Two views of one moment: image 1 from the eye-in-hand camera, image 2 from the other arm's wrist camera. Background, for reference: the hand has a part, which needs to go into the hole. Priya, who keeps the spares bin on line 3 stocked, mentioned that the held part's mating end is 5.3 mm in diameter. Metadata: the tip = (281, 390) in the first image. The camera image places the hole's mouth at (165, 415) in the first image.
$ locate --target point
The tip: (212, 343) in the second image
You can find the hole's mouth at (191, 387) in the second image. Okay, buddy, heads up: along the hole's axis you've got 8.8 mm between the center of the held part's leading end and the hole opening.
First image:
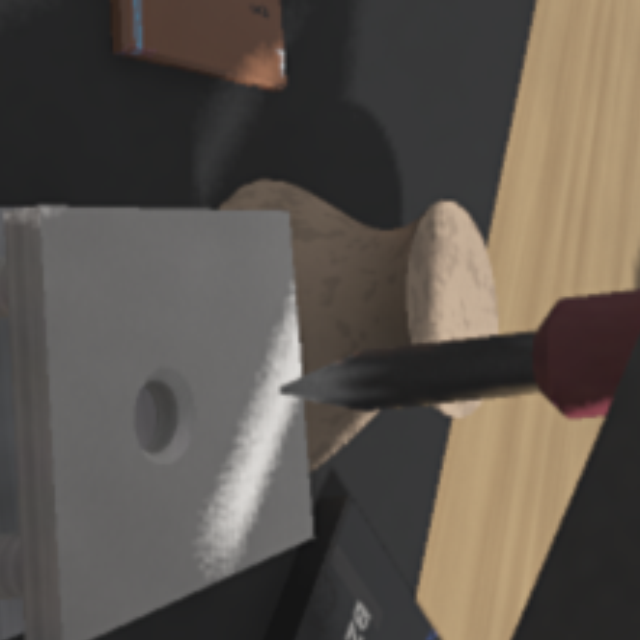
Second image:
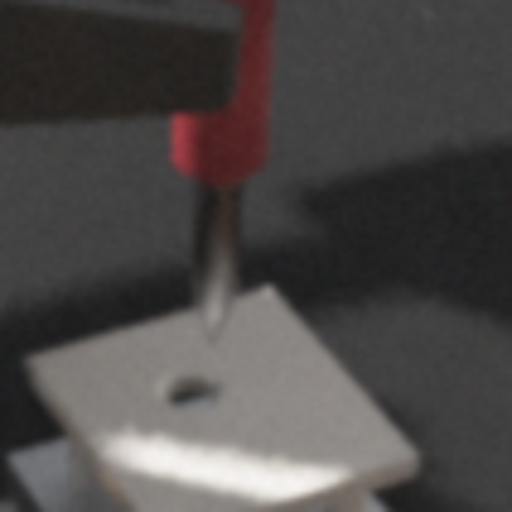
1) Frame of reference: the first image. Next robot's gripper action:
Shift the part 1.0 mm down in the image and 3.2 mm towards the camera. Then guide it straight in.
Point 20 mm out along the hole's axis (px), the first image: (386, 390)
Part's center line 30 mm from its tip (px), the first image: (615, 352)
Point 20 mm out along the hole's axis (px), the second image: (196, 251)
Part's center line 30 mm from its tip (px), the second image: (221, 123)
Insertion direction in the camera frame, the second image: [0.02, 0.75, 0.66]
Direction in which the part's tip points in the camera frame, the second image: [0.02, 0.75, 0.66]
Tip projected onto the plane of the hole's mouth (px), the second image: (210, 401)
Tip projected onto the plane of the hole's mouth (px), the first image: (188, 400)
